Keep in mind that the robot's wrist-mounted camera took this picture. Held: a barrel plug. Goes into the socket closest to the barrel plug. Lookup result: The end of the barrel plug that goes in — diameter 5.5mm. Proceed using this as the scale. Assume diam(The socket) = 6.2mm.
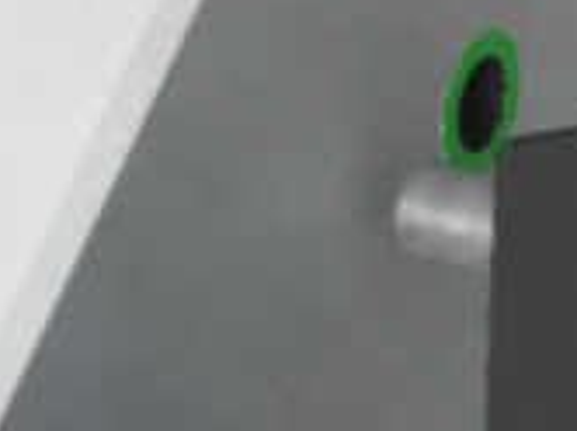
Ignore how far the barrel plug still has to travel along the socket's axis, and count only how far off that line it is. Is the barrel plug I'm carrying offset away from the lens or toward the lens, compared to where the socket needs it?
It's offset toward the lens.
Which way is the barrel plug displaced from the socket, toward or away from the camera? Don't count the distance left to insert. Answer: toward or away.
toward
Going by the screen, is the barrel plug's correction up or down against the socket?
The correction is up on the screen.
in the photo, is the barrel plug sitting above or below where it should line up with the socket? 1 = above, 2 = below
2
